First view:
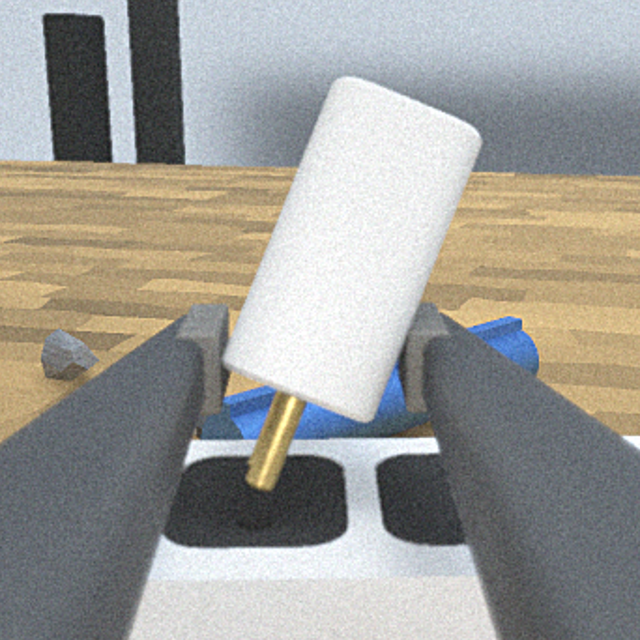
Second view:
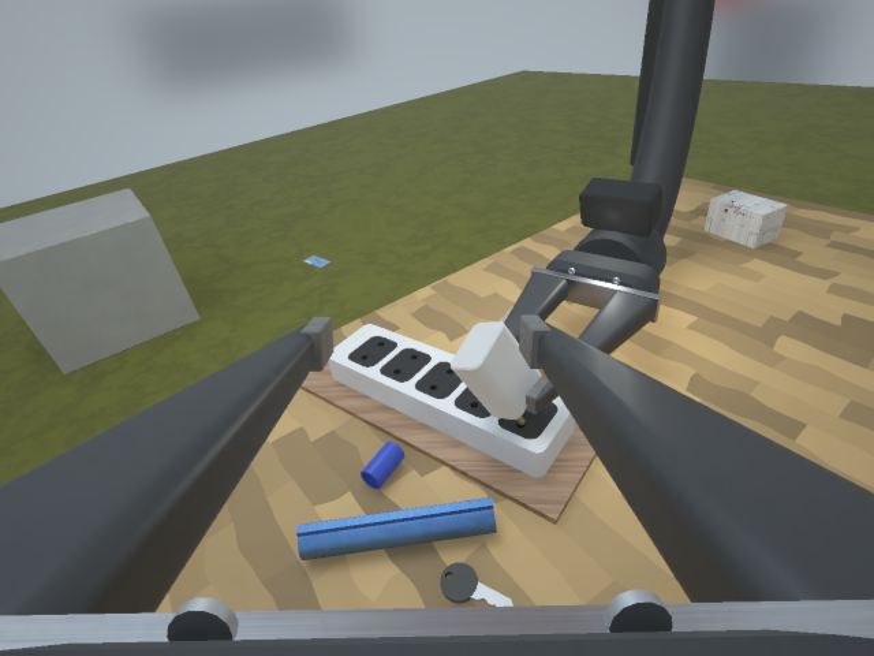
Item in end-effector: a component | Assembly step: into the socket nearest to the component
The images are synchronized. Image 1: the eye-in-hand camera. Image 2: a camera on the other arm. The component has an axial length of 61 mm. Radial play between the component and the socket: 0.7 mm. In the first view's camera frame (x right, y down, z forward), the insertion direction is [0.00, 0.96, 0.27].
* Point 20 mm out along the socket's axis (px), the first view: (256, 378)
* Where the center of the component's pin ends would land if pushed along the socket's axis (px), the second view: (528, 414)
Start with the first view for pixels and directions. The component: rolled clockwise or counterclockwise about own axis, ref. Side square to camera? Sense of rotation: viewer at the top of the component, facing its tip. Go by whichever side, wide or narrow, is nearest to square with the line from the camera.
Counterclockwise
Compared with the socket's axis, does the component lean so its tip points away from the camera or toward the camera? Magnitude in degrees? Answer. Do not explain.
Toward, 15.7°
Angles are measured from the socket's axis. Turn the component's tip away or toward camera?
away
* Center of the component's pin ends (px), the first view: (258, 478)
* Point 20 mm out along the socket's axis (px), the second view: (527, 391)
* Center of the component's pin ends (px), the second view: (528, 410)
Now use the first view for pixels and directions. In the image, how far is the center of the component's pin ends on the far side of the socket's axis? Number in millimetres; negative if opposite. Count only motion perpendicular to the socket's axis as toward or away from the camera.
-0.9
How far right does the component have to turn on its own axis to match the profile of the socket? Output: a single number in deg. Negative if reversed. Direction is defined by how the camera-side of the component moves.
0.0
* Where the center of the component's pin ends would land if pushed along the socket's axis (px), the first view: (259, 498)
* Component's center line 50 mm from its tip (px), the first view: (373, 190)
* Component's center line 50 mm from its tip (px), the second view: (486, 357)
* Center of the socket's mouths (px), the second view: (528, 414)
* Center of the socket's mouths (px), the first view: (259, 495)
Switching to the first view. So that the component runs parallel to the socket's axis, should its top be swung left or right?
Left
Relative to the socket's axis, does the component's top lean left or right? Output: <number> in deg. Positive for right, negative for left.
23.2
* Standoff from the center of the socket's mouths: 3.5 mm
